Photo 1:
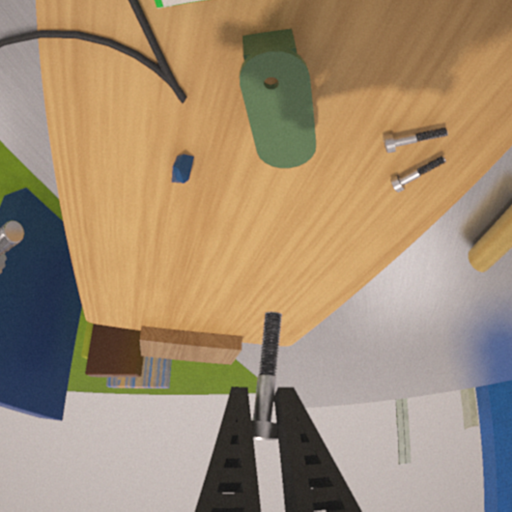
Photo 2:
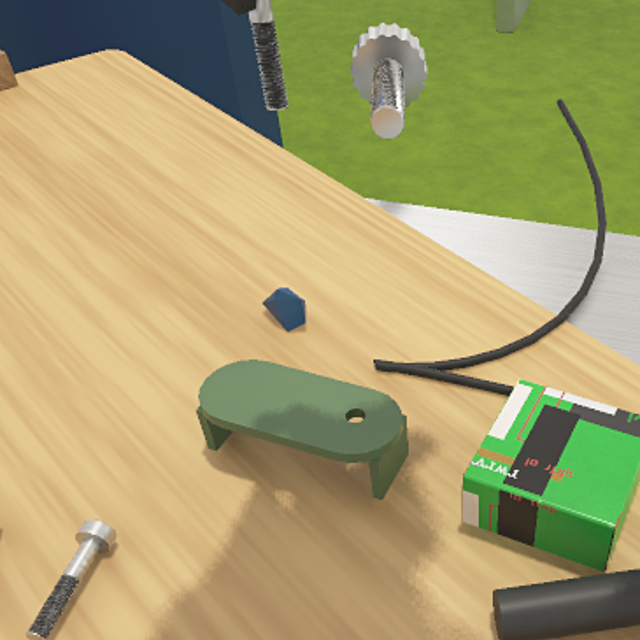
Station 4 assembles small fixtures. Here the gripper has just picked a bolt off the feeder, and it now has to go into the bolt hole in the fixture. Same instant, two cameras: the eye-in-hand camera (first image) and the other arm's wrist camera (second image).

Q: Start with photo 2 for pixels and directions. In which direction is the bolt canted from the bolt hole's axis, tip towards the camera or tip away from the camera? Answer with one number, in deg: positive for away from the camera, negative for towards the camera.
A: -8
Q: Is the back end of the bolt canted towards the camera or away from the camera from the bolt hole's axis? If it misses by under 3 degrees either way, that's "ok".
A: Away
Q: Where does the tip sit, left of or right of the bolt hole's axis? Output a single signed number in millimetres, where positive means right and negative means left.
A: -8
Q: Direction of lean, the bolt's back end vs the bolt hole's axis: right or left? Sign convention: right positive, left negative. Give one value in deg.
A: -1
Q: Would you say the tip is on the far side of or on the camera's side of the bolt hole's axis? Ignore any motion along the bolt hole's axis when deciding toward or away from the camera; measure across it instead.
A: Far side
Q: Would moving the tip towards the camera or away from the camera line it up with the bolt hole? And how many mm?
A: Towards, 10 mm
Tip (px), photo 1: (273, 313)
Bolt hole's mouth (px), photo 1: (271, 83)
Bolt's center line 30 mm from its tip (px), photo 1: (261, 425)
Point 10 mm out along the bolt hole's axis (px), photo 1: (272, 98)
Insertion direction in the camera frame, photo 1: [0.05, -0.86, 0.51]
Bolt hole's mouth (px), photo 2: (355, 415)
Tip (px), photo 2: (277, 107)
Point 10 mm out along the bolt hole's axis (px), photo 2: (352, 390)
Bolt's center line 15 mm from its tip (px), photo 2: (264, 32)
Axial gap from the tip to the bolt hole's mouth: 87 mm
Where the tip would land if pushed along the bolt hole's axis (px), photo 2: (325, 395)
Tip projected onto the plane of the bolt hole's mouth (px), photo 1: (264, 108)
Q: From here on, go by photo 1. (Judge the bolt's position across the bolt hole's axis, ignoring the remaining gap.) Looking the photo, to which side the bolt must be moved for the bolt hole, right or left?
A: Right
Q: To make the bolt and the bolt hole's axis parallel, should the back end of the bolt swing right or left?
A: Right
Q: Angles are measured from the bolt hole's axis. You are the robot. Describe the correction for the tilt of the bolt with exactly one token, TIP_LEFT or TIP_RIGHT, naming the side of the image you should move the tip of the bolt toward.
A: TIP_LEFT
